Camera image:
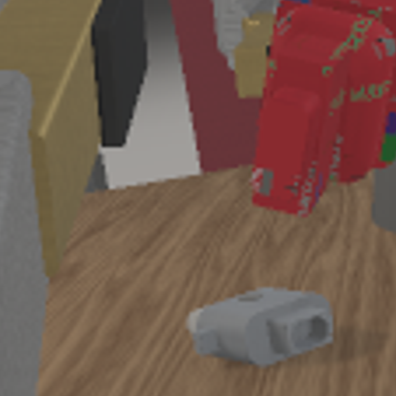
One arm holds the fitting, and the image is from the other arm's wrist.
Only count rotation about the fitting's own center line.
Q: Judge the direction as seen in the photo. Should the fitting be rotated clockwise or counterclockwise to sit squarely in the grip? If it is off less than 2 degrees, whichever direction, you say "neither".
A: counterclockwise
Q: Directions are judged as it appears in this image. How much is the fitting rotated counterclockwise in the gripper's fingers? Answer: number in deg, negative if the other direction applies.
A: -16
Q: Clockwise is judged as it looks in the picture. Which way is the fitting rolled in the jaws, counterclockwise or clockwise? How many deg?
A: clockwise, 16 degrees
